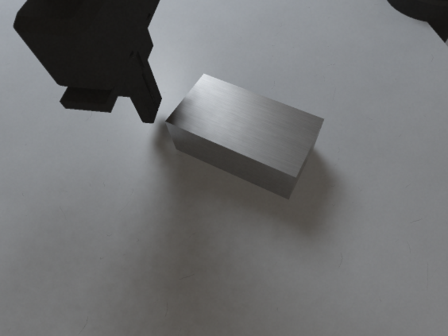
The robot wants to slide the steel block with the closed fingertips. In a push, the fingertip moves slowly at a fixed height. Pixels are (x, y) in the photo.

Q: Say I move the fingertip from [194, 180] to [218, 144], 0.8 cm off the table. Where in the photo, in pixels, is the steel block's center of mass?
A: [245, 135]

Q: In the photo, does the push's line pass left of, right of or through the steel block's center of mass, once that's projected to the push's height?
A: Left of it

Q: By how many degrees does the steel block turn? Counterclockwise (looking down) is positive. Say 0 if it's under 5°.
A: -28
